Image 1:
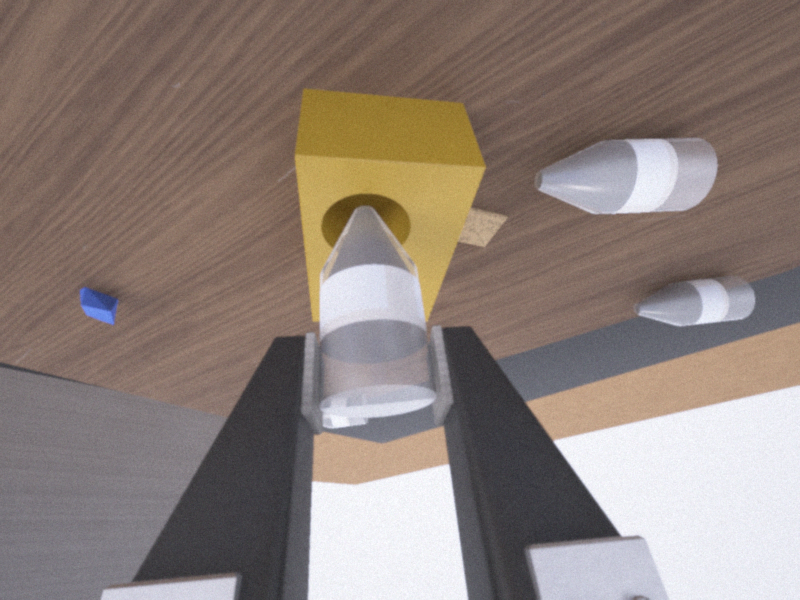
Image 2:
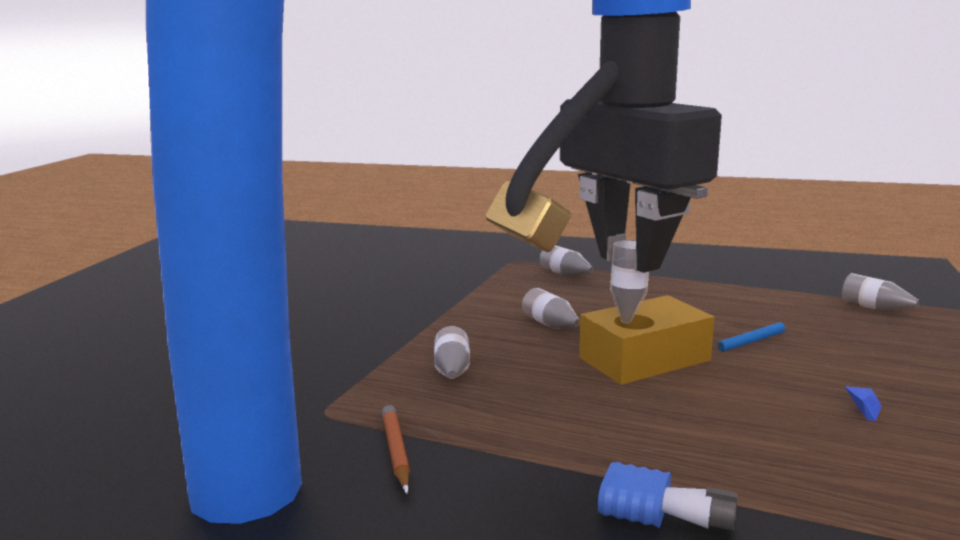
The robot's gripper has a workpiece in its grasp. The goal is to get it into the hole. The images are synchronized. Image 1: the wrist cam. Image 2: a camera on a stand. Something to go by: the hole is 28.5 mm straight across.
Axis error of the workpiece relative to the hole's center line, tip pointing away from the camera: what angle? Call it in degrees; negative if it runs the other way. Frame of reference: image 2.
-4
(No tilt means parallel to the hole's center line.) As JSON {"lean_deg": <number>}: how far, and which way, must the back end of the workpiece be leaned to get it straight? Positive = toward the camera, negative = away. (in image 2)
{"lean_deg": 4}
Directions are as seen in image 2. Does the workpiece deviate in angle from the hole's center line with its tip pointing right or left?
Left
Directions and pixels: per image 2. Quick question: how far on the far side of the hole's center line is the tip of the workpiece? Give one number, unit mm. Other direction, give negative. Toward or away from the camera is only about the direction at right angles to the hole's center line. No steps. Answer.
-5.9
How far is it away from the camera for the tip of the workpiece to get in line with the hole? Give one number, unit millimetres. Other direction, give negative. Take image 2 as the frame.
5.9
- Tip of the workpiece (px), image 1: (364,213)
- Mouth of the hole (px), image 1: (366,229)
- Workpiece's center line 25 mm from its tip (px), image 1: (369,283)
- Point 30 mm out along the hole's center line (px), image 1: (370,307)
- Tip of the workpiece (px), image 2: (625,322)
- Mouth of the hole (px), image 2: (634,321)
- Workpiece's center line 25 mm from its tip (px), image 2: (628,288)
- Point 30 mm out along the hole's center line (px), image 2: (636,282)
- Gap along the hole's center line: 1.8 mm
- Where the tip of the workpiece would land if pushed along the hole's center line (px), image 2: (625,324)
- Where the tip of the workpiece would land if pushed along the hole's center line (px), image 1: (364,209)
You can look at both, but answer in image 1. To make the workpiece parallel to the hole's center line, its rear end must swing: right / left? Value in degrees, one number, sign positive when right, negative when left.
-1
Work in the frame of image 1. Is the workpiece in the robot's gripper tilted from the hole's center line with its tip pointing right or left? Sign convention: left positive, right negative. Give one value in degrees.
1
